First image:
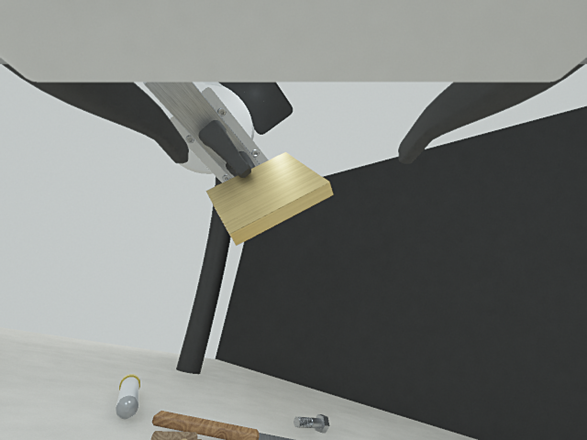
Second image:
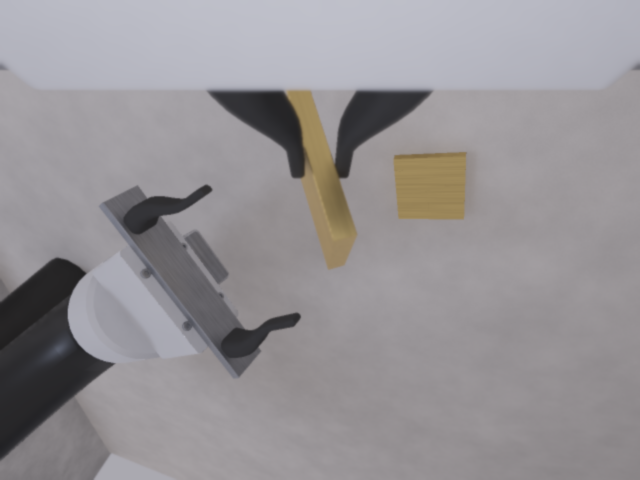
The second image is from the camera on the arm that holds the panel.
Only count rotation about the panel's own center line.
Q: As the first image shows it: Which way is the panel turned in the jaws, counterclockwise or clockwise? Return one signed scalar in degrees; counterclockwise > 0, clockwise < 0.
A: -16
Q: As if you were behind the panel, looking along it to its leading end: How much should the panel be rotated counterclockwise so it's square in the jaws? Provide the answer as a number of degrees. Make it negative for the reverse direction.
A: -16
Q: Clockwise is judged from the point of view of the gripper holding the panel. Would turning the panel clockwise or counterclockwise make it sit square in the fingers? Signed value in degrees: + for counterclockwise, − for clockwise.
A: -16
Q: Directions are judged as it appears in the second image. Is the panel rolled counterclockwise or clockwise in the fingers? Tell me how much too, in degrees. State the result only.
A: counterclockwise, 16 degrees
